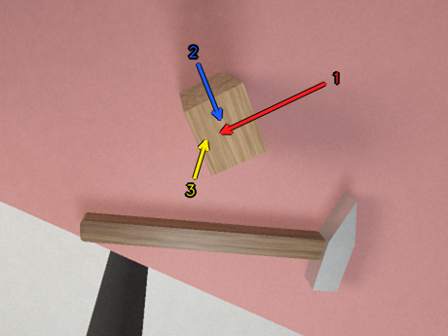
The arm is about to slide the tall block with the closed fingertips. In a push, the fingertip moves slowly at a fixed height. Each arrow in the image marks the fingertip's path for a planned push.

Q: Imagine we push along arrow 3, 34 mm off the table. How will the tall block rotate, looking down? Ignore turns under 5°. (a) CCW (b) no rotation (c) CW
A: b
